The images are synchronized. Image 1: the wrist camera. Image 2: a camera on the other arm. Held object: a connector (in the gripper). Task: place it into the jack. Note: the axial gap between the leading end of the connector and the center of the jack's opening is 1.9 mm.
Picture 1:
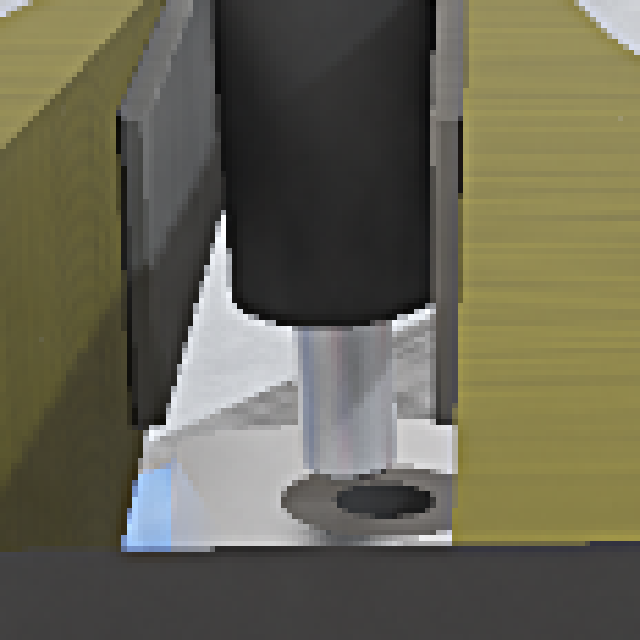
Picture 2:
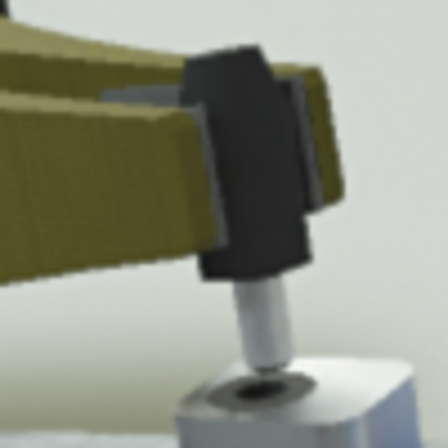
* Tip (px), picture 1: (350, 469)
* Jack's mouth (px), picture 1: (384, 500)
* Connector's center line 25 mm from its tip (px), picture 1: (326, 45)
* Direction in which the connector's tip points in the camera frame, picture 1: [0.02, 0.95, 0.31]
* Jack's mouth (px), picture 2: (261, 391)
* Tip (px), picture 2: (271, 368)
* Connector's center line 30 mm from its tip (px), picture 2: (228, 93)
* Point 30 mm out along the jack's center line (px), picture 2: (218, 121)
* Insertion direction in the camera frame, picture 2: [0.22, 0.92, 0.33]
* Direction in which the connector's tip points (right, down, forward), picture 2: [0.20, 0.95, 0.22]
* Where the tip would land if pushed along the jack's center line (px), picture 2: (274, 384)
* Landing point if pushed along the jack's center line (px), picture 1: (349, 500)
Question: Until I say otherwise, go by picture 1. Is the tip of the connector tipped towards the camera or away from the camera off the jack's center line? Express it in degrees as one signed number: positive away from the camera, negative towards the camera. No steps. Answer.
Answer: 5
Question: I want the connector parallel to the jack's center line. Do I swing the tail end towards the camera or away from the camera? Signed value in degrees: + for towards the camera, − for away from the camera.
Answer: -5
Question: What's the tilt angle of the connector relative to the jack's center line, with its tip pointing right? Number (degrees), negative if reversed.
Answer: 4
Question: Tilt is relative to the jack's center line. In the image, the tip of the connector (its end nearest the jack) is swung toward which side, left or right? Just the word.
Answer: right
